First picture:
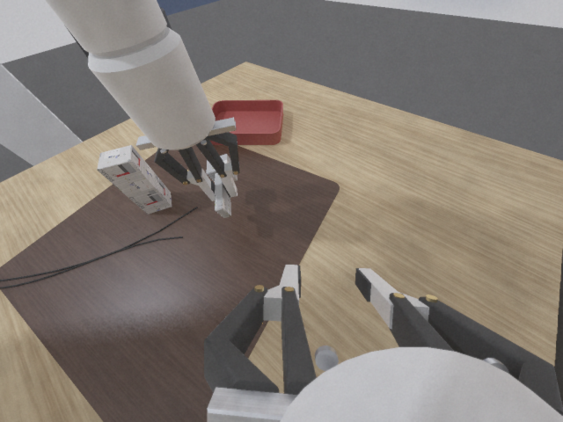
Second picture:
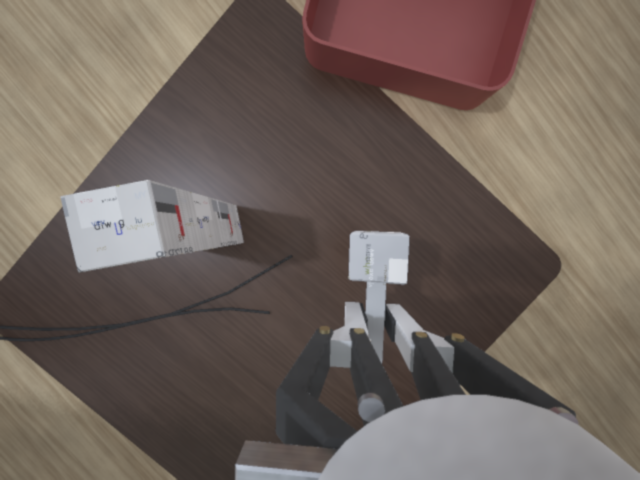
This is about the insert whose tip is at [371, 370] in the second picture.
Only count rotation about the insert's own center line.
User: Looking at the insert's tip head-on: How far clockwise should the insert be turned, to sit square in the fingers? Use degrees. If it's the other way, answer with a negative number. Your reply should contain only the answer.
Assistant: 9.1
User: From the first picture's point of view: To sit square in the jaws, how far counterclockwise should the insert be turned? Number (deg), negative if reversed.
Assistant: -9.1
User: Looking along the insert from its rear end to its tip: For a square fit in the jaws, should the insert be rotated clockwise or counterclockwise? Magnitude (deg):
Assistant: 9.1° counterclockwise
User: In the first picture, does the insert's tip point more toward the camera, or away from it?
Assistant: Toward
